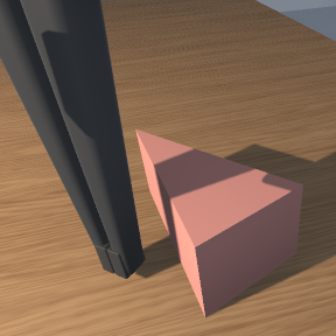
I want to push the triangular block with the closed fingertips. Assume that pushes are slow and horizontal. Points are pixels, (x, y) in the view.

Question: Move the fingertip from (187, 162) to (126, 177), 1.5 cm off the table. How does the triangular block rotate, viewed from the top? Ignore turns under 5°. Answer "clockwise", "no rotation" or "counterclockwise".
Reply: counterclockwise
